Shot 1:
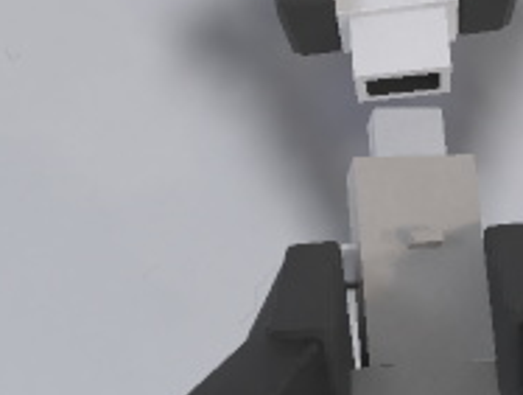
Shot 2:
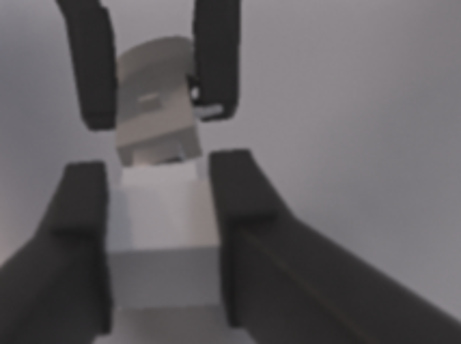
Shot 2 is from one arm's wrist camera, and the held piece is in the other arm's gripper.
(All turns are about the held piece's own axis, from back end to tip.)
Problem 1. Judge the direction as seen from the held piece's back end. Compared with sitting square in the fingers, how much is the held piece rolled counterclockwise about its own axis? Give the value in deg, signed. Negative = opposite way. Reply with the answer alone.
-13
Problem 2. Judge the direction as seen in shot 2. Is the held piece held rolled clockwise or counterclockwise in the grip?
counterclockwise
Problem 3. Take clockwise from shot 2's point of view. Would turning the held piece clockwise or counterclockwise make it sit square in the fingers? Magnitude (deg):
clockwise, 13 degrees
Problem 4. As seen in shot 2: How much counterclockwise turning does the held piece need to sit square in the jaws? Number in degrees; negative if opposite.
-13
